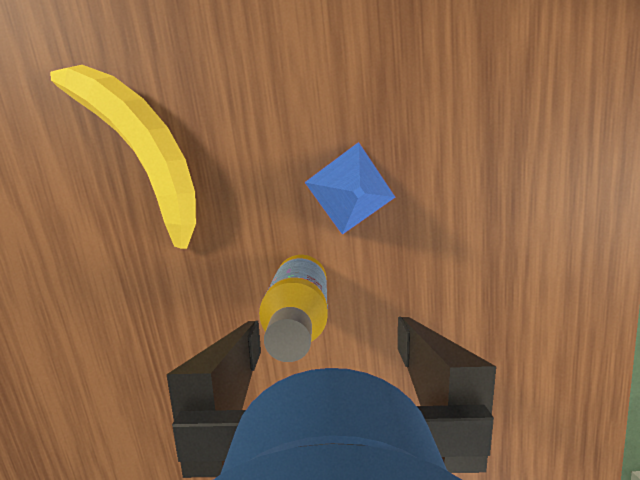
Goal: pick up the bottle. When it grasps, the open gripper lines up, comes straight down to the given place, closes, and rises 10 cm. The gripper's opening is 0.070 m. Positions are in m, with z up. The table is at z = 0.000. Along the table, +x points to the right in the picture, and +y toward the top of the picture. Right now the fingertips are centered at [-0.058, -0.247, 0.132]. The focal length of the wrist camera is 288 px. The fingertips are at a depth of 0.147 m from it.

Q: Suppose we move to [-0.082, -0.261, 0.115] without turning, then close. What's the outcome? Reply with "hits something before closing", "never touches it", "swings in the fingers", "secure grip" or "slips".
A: never touches it
